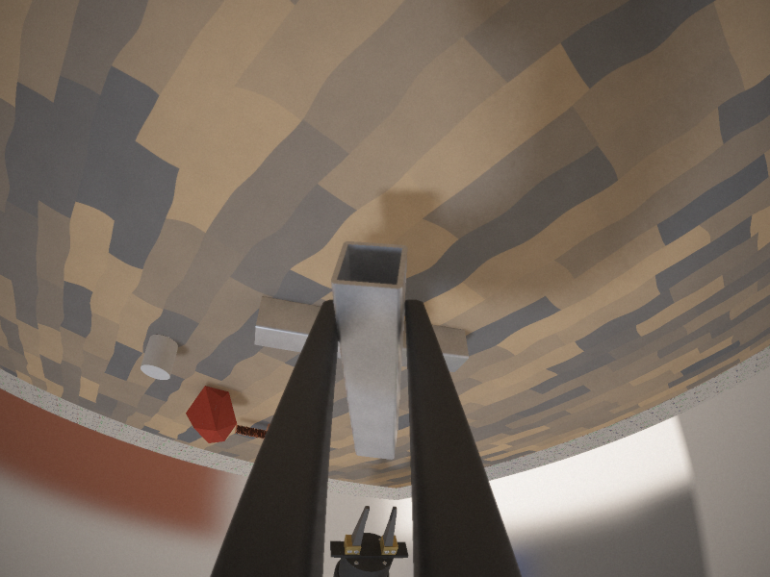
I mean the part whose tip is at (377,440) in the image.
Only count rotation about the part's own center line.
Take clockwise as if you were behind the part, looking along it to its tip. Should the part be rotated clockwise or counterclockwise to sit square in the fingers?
Counterclockwise
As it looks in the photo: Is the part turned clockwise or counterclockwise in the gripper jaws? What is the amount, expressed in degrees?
7° clockwise
